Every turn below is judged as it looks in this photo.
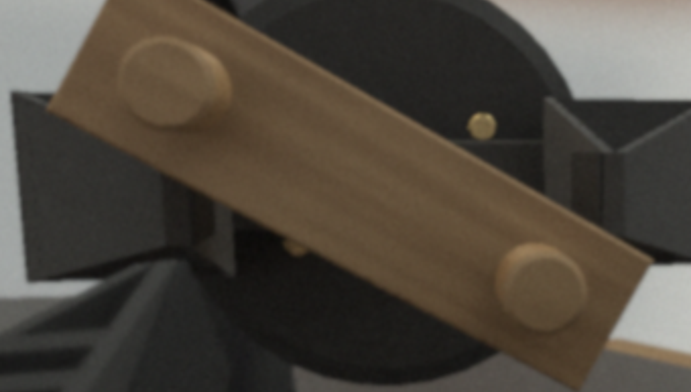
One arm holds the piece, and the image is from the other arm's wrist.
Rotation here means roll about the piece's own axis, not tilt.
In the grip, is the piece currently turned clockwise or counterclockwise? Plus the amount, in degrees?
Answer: 30 degrees clockwise
